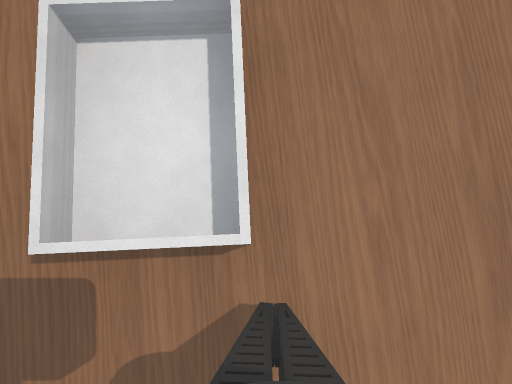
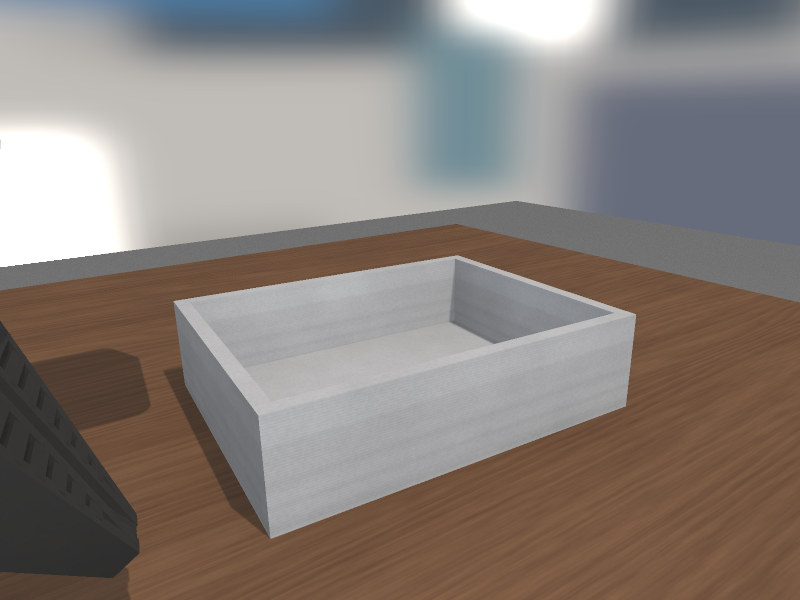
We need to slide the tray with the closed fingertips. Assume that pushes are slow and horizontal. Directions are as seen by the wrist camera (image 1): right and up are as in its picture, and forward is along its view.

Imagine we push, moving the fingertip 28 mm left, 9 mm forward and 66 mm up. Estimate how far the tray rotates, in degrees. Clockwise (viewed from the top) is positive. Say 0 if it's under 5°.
-12

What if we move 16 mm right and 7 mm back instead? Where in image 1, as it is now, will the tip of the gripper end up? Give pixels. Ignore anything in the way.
(315, 313)

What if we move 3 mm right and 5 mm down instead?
(279, 320)

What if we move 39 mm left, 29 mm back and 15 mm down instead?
(157, 383)
